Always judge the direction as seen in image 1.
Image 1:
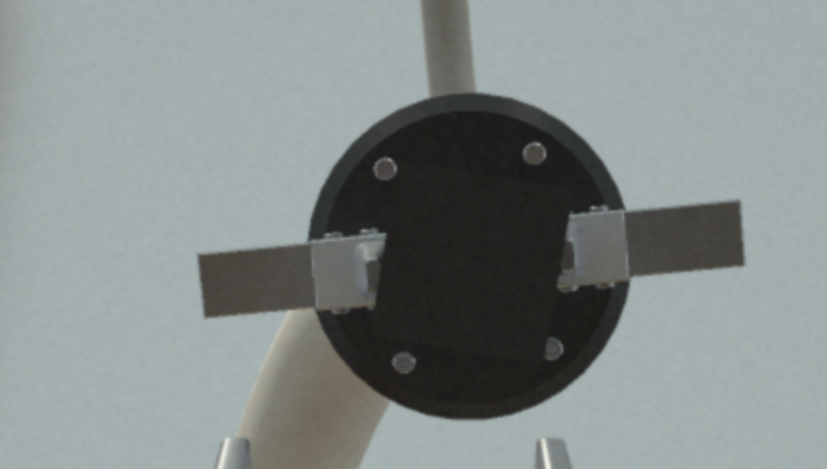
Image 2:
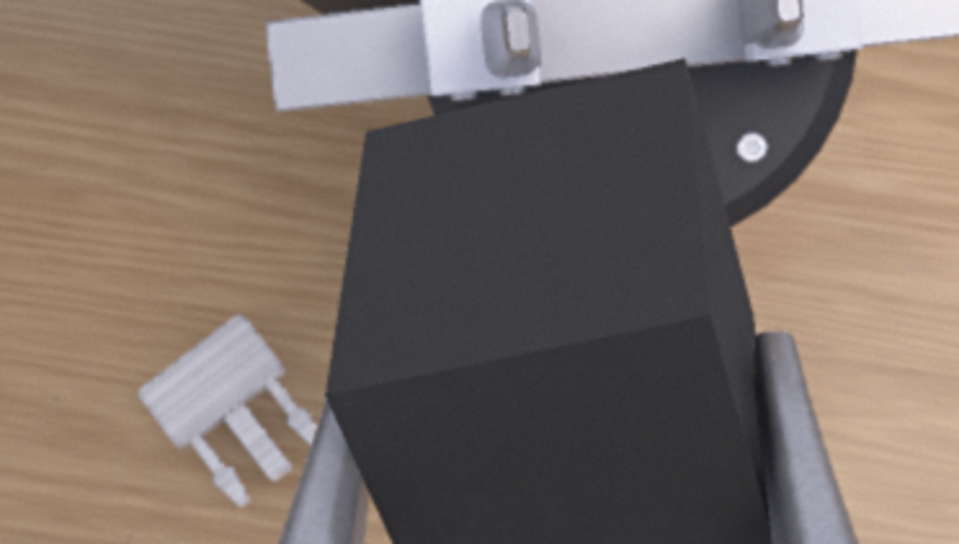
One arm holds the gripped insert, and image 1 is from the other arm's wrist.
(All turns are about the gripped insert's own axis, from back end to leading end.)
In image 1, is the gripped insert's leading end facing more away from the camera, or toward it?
toward
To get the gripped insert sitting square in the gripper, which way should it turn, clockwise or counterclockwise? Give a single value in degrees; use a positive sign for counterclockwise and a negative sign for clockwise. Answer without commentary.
15
